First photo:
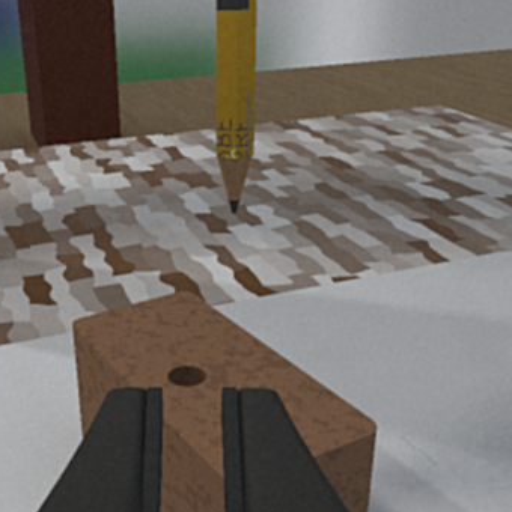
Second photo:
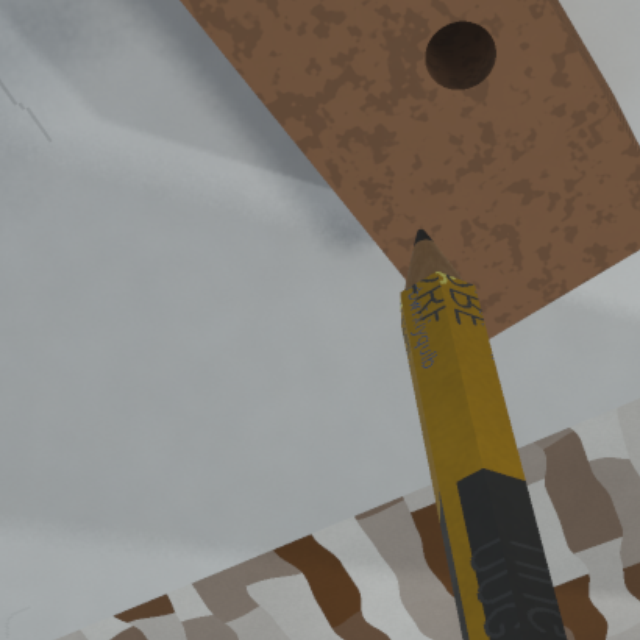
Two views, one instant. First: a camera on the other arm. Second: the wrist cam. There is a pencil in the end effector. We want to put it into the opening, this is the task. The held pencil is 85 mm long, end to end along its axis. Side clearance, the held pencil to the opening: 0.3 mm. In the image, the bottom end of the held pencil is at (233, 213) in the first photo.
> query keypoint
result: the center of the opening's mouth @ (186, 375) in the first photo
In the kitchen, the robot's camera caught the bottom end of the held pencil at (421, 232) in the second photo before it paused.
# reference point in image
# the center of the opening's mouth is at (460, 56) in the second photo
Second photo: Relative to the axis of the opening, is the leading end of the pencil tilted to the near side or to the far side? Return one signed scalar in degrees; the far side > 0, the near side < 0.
-3
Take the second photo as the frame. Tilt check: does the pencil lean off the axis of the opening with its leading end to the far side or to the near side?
near side
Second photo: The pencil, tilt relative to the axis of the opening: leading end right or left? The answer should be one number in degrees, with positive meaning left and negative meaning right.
-1
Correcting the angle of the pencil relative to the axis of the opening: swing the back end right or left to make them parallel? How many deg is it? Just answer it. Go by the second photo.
right, 1°
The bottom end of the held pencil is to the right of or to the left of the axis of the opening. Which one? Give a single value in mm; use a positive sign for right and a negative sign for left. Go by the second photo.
-11.3
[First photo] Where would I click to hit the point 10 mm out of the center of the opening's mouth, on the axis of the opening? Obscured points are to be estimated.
(186, 341)
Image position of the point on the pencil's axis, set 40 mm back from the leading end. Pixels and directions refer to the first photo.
(235, 30)
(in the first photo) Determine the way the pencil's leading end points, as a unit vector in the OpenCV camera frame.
[0.03, 0.92, 0.38]
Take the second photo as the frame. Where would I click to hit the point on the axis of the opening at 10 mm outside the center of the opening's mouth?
(472, 88)
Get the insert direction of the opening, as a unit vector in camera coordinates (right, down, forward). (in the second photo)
[-0.16, -0.68, 0.72]
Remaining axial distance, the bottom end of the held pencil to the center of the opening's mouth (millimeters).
43.3 mm
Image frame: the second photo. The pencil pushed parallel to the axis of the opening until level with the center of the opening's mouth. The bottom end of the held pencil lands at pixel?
(379, 67)
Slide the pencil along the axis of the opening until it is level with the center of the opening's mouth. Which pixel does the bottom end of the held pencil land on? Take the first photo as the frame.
(232, 374)
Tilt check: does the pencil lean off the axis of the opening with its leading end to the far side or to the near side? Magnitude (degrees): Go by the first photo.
near side, 4°
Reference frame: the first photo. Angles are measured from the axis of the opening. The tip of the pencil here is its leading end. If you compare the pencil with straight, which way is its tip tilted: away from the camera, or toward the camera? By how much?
Toward the camera, 4 degrees
